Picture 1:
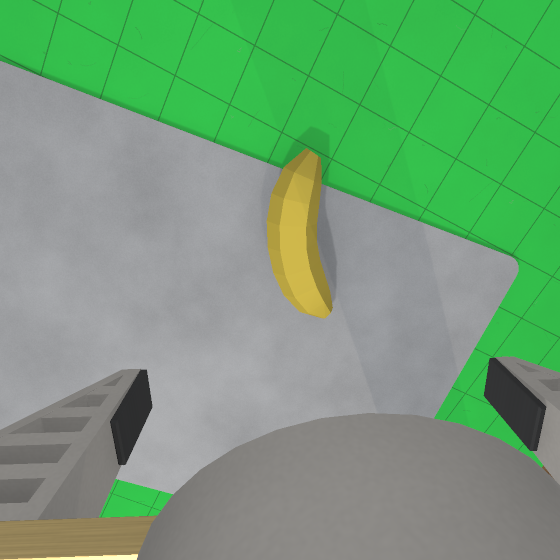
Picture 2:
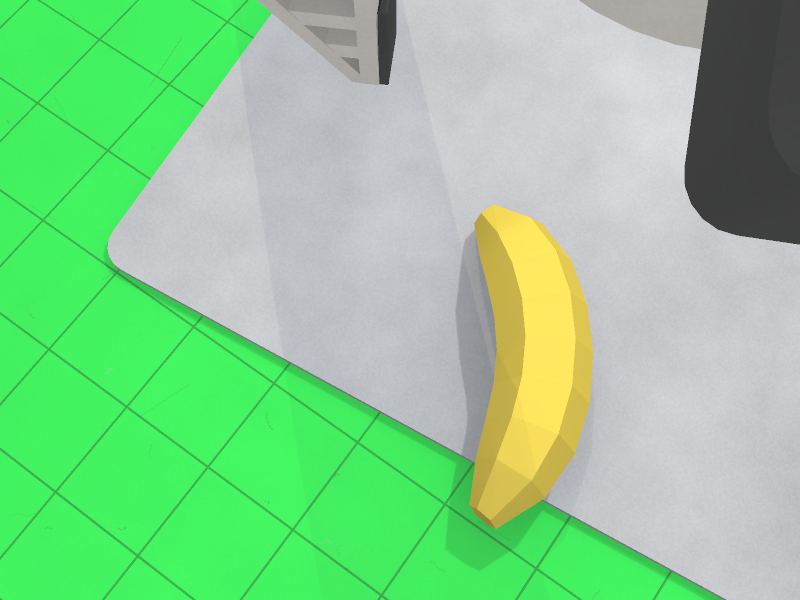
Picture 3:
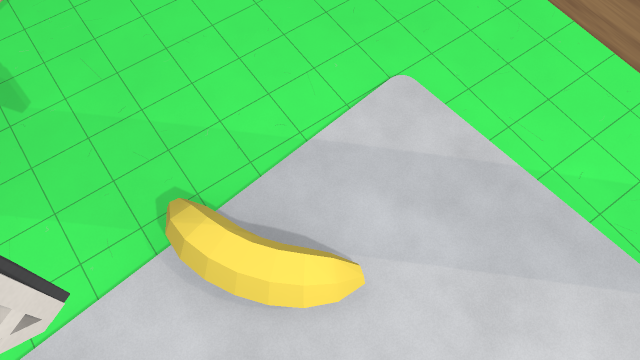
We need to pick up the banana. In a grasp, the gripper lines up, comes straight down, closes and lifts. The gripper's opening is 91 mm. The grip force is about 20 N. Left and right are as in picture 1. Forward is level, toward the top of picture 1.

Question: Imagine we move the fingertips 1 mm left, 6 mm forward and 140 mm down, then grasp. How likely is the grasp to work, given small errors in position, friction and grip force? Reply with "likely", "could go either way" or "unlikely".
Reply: likely

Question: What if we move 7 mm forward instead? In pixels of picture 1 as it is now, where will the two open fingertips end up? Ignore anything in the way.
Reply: [147, 366] and [489, 354]

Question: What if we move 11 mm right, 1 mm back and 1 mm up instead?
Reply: [192, 391] and [528, 380]

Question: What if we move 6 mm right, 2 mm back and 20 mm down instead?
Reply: [189, 357] and [473, 347]
